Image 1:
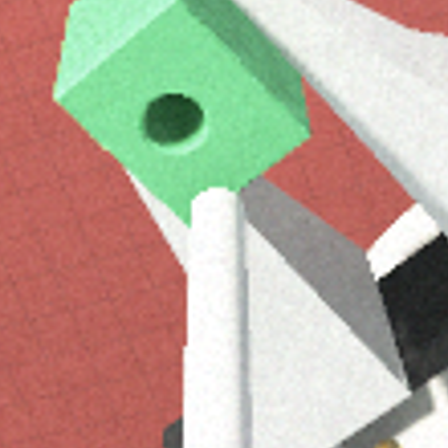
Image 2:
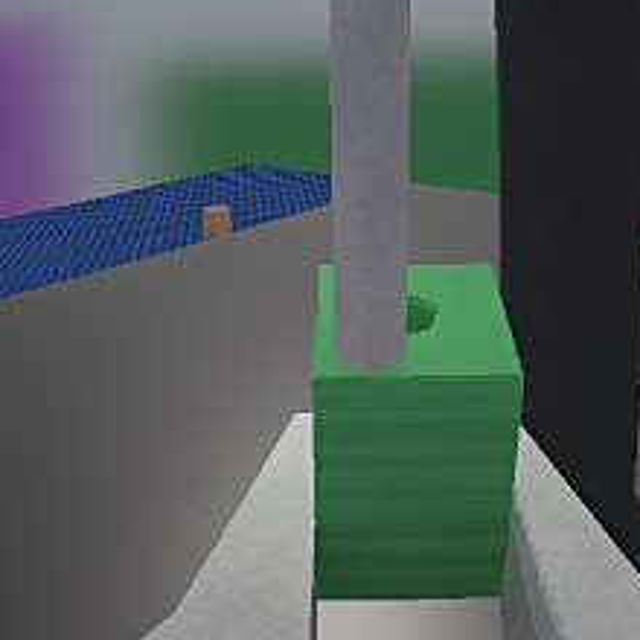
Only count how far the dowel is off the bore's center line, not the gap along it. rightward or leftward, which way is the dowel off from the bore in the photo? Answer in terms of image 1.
rightward

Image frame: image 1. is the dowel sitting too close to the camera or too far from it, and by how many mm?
too far from the camera, 10 mm

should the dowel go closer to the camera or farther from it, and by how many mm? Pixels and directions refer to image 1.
closer to the camera, 10 mm

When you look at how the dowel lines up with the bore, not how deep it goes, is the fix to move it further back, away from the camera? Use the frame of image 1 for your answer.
No
